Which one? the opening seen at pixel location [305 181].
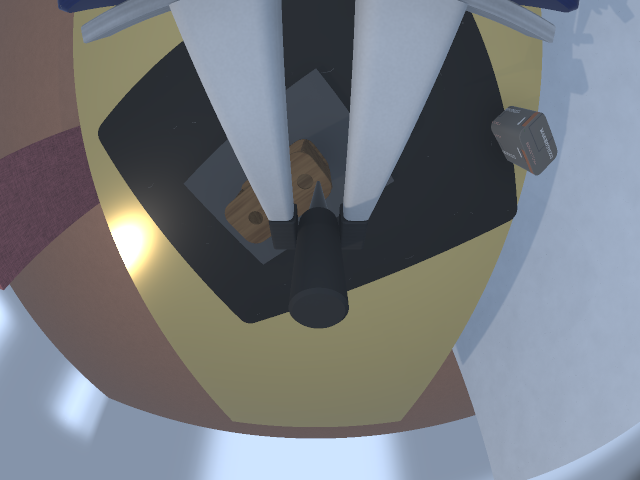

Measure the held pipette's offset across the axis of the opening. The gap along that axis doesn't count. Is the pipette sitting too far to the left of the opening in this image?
No

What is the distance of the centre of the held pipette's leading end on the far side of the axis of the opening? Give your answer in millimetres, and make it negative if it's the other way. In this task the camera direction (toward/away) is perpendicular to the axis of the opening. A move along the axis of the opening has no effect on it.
-10.0

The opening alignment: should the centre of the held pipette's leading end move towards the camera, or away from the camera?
Away

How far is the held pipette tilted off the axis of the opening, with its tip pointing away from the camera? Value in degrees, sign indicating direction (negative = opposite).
0
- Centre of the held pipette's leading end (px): [318, 182]
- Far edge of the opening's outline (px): [304, 189]
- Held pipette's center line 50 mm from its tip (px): [318, 224]
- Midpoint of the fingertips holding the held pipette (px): [318, 239]
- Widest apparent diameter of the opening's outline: 16 px
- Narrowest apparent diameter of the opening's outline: 15 px
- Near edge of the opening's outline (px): [305, 173]
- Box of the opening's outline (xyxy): [296, 173, 313, 189]
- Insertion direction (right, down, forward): [-0.01, -0.53, 0.84]
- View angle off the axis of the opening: 19 degrees
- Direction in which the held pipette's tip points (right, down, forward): [-0.01, -0.53, 0.84]
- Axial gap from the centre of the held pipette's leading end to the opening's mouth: 28.1 mm
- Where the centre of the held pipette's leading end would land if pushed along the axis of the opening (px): [318, 168]
